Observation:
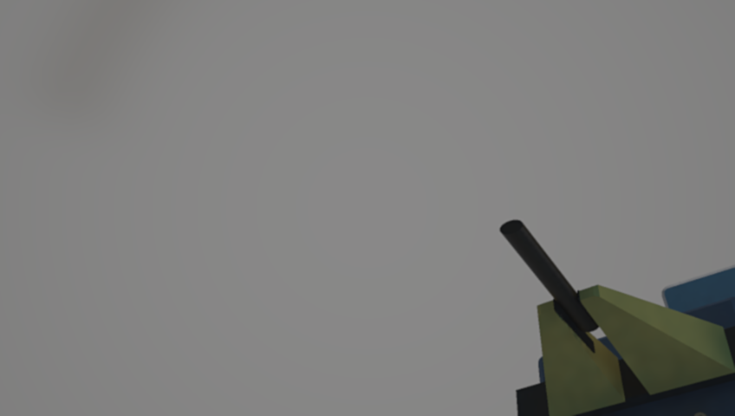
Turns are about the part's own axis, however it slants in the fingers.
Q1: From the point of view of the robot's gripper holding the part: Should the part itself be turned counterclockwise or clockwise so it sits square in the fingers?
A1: Clockwise
